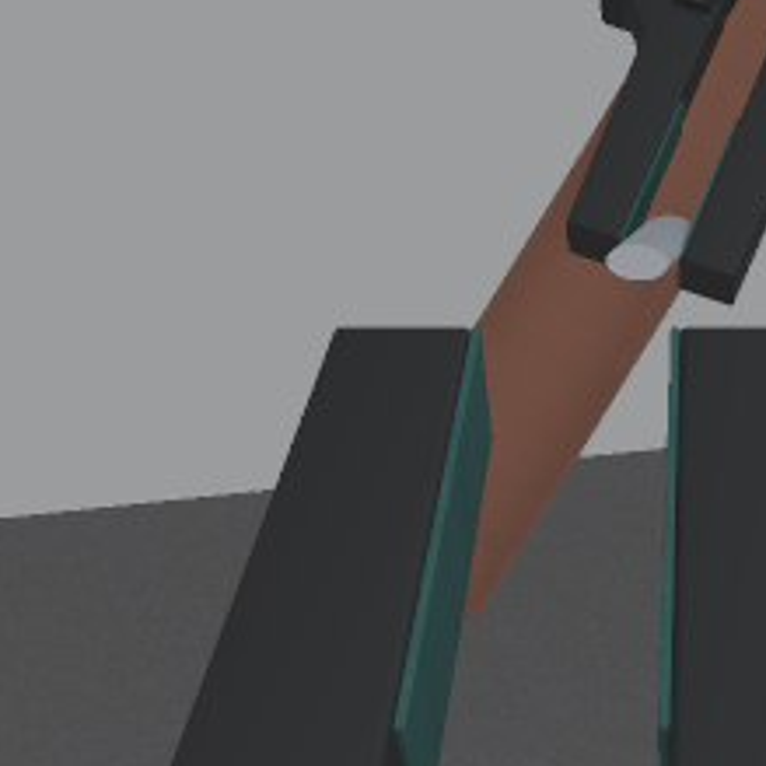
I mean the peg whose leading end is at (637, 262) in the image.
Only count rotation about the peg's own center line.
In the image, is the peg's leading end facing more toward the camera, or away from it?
Toward
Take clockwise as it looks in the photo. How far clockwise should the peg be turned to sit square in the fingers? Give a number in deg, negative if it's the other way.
14.8
